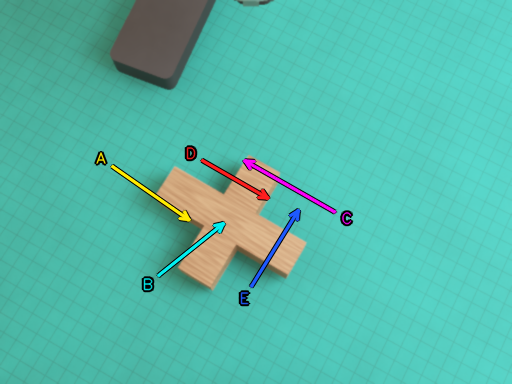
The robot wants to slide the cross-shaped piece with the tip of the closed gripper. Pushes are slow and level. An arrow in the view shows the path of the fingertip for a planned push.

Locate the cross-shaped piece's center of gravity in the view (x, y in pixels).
(230, 222)

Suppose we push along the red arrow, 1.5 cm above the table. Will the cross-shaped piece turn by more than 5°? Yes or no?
Yes
